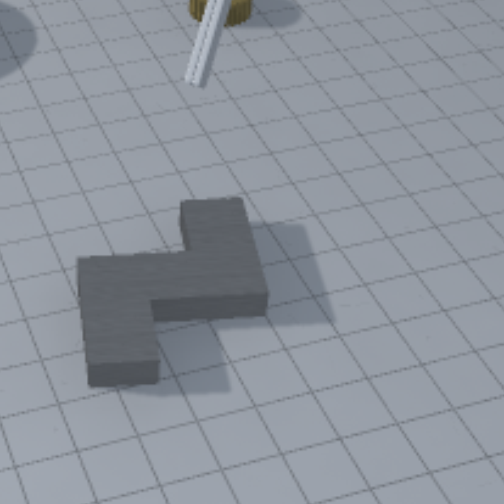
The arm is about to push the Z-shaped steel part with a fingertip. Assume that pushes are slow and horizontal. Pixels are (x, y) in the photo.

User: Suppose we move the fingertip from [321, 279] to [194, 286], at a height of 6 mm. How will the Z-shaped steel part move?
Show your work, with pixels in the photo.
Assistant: In the photo, it goes mostly left.
The center of mass is at [170, 286].
The push's line passes through the center of mass.
Pushing left, through the center of mass, slides it with almost no turn.
Answer: It slides along with almost no turn.
